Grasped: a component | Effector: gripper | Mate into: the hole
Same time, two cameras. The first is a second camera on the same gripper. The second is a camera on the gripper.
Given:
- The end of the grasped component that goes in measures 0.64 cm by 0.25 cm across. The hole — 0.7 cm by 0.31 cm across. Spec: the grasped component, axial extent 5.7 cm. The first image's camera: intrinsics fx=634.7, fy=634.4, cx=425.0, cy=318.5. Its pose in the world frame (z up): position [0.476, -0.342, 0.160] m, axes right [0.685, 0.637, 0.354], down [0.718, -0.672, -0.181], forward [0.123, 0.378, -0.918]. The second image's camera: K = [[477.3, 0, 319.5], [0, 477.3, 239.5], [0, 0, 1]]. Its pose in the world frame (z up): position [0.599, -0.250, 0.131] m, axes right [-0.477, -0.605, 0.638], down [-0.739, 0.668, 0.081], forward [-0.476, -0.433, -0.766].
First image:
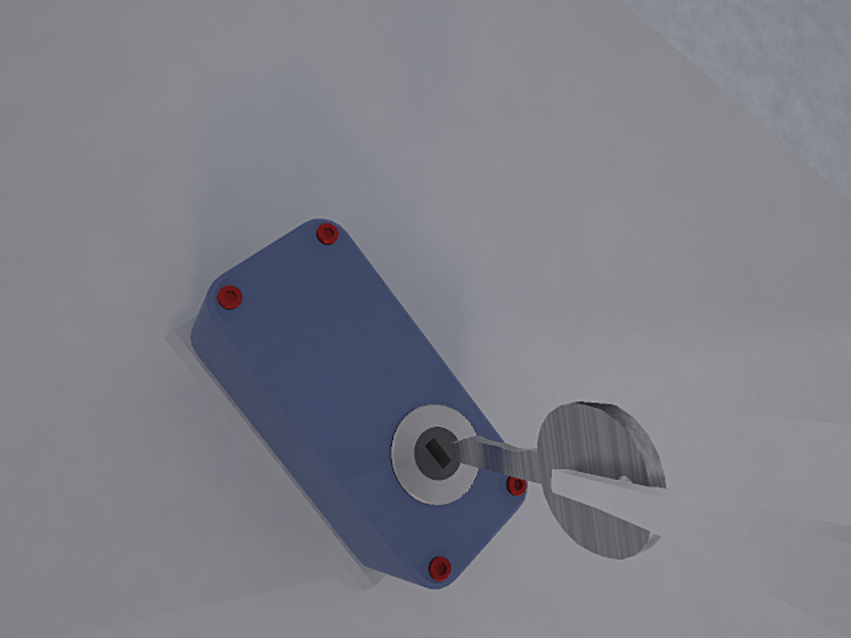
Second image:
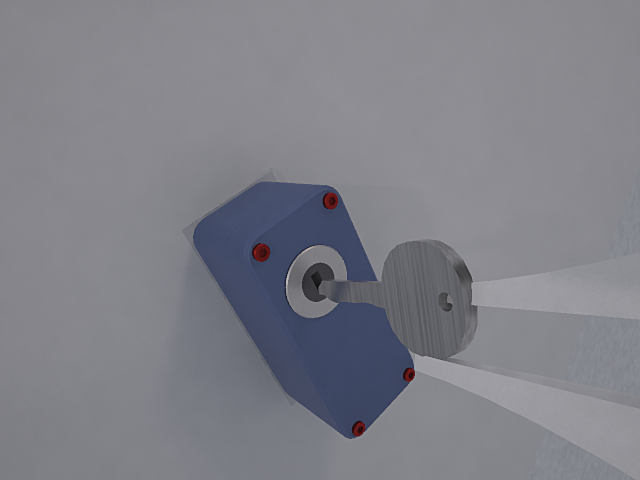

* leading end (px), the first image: [453, 445]
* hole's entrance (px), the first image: [438, 453]
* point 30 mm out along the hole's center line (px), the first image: [505, 446]
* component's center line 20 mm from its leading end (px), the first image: [507, 457]
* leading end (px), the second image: [322, 290]
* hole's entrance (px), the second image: [318, 282]
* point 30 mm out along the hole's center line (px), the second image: [385, 305]
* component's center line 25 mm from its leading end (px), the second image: [372, 294]
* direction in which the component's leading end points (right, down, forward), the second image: [-0.51, 0.05, 0.86]
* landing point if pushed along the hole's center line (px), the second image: [313, 286]
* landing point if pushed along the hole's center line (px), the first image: [444, 446]
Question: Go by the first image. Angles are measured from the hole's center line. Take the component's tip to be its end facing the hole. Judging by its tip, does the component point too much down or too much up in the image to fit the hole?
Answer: up
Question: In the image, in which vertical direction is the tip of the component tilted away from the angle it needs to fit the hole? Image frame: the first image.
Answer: Up
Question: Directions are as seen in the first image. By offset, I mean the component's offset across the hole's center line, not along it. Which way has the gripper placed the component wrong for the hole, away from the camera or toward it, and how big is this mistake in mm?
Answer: Away from the camera, 2 mm.
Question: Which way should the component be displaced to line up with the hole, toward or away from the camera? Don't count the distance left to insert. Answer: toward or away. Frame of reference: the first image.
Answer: toward
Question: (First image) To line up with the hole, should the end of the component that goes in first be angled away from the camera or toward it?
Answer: away
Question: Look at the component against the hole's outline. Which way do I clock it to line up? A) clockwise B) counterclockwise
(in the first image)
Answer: B
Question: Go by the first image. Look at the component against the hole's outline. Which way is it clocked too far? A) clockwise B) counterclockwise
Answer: A
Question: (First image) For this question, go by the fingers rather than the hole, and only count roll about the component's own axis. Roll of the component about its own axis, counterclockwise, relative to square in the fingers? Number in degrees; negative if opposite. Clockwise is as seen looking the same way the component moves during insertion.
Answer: 14
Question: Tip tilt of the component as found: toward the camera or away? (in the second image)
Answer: As found, the tip is tilted 8° away from the camera.
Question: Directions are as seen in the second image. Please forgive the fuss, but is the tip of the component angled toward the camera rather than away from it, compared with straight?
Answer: No
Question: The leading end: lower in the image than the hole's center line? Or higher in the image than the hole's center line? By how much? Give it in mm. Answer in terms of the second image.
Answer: 2 mm lower
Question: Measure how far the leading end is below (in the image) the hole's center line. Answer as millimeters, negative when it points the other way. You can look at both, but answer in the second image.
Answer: 2
